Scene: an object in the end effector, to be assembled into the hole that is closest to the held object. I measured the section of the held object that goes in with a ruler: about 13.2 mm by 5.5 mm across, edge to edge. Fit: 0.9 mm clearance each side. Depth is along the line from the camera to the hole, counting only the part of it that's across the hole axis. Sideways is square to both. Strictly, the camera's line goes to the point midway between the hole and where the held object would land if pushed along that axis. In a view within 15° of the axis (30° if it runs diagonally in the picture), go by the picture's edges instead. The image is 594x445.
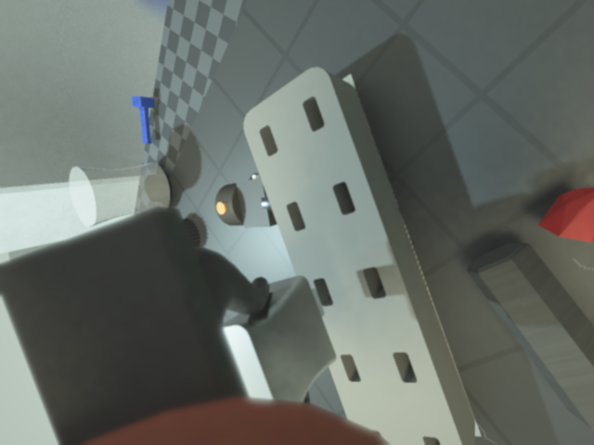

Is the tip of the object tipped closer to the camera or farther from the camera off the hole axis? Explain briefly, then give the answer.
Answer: Tip at [315, 301]
50 mm back along its center line: [257, 367]
If it were straight, that would be at [241, 366]
The difference has a component of 11.1 px closer to the camera
At about 2.02 px/mm, that's 11.1 / 2.02 = 5.5 mm
Its back end leans asin(5.5 / 50) = 6° that way, so its tip points farther from the camera
So: farther
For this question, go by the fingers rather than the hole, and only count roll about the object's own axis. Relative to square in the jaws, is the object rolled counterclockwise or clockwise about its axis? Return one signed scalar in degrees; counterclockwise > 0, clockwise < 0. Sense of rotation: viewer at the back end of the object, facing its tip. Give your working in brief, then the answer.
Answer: Across its tip, its midline runs from [310, 289] to [320, 314]
Square in the fingers, that would run from [310, 289] to [319, 314]
So it's rolled about 0°
So: 0
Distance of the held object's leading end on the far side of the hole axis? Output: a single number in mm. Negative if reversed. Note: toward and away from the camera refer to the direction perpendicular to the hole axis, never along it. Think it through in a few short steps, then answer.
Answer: Tip at [315, 301], hole at [323, 292]
Gap along the axis ≈ 17.1 mm
Pushed straight in, it lands at [331, 288]
Its miss has a component of 8.8 px closer to the camera
Scale that way ≈ 1.6 px/mm
Offset = 8.8 / 1.6 = 5.5 mm
So: -5.5
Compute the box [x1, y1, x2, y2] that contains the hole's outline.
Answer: [312, 277, 334, 306]
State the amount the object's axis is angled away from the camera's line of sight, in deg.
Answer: 32
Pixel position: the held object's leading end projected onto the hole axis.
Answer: [306, 306]
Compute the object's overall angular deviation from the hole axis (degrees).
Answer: 7
